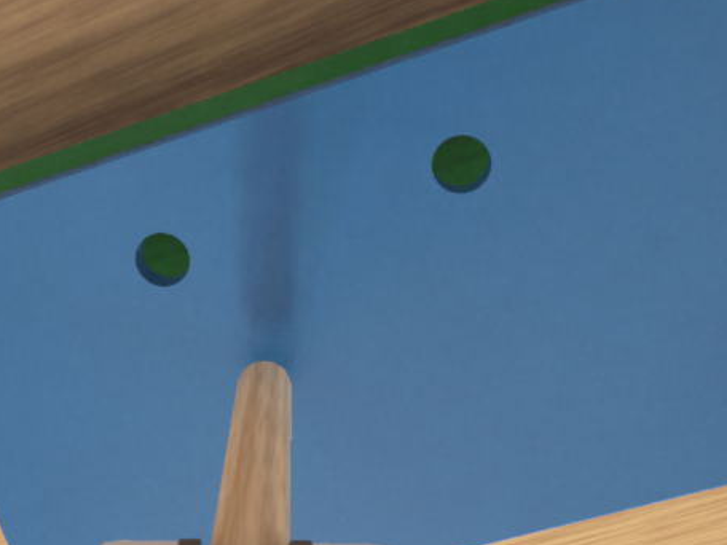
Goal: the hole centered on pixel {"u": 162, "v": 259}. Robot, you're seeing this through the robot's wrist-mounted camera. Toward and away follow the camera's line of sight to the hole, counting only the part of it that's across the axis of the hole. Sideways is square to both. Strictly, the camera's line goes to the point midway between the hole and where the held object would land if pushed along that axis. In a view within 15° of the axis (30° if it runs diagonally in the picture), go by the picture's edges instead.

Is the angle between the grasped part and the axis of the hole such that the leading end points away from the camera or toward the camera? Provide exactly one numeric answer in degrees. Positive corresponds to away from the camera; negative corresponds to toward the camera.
+7
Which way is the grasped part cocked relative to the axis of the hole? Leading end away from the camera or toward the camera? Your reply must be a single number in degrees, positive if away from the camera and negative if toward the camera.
+7
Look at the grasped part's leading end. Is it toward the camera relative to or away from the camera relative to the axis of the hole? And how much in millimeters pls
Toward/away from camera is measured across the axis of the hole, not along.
away, 8.1 mm
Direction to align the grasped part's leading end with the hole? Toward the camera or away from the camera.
toward
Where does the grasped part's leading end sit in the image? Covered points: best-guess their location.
(264, 386)
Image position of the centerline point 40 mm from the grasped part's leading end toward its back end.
(253, 507)
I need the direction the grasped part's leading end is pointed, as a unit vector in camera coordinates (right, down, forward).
[0.04, -0.22, 0.98]
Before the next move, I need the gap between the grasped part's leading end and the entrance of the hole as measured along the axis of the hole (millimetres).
3.4 mm
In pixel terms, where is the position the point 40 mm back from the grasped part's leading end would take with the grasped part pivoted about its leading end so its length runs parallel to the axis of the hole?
(217, 540)
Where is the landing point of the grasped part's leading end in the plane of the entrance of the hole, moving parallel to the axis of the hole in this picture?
(267, 377)
